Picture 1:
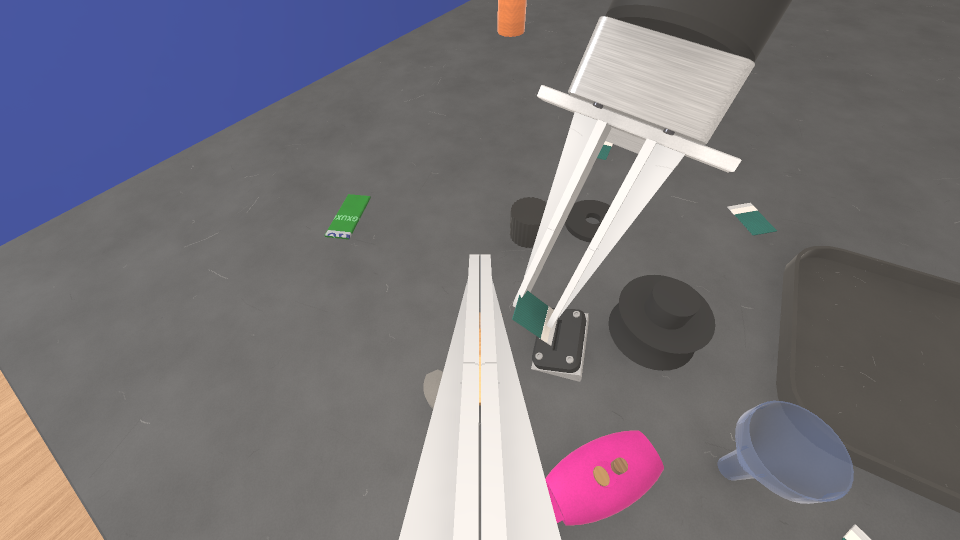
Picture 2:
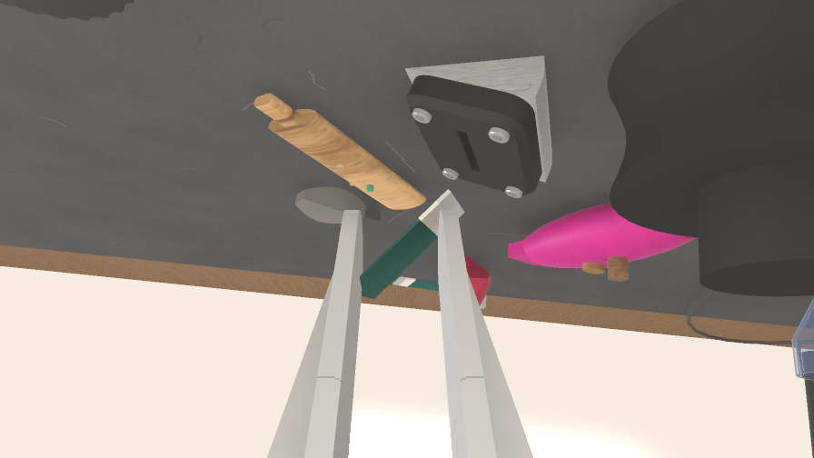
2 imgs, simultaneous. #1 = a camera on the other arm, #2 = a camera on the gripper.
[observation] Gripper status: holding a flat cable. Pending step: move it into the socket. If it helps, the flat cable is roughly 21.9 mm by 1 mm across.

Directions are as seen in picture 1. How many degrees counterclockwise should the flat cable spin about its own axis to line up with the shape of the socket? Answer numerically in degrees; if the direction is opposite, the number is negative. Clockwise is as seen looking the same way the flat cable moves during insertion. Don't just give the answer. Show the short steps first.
Across its leading end, its midline runs from (550, 345) to (557, 313)
Matched to the socket, that would run from (552, 345) to (556, 313)
So it's rolled about 6° clockwise
Answer: 6
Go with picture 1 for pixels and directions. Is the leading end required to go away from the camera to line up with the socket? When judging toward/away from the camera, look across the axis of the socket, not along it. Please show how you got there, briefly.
Picture 1: leading end at (554, 329), socket at (557, 334)
Picture 2: leading end at (457, 201), socket at (469, 153)
Let g be the gap along the axis, d the offset away from picture 1's camera, and s the offset to the right in picture 1
s ≈ -0.7 mm
In picture 1 it looks 3.7 mm out along the axis: 0.53 g + 0.85 d = 3.7
In picture 2 it looks 12.5 mm out along the axis: 0.93 g - 0.25 d - 0.26 s = 12.5
Solving: g = 12.3 mm, d = -3.3 mm
Answer: yes
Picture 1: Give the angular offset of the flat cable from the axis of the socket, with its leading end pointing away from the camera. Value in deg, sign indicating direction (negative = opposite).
-8
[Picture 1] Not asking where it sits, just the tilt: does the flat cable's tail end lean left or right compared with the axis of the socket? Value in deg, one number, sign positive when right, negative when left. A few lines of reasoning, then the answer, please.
Leading end at (554, 329)
30 mm back along its center line: (523, 306)
If it were straight, that would be at (544, 301)
The difference has a component of 21.7 px left
At about 1.73 px/mm, that's 21.7 / 1.73 = 12.5 mm
Its tail end leans asin(12.5 / 30) = 25° that way, so its leading end points right
Answer: -25
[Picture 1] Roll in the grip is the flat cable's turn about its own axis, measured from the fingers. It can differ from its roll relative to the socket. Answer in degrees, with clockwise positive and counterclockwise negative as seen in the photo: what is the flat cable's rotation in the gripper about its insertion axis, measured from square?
-22°
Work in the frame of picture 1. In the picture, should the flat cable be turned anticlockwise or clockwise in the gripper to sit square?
clockwise
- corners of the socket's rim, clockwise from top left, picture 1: (558, 319), (561, 319), (556, 350), (552, 350)
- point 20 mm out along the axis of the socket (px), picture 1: (551, 318)
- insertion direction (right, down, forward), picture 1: [0.34, 0.64, 0.69]
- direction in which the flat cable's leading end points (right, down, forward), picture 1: [0.71, 0.52, 0.47]
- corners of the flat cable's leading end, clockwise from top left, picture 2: (448, 189), (450, 191), (464, 212), (462, 209)
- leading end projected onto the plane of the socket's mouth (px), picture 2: (474, 159)
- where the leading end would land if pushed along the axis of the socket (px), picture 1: (558, 338)
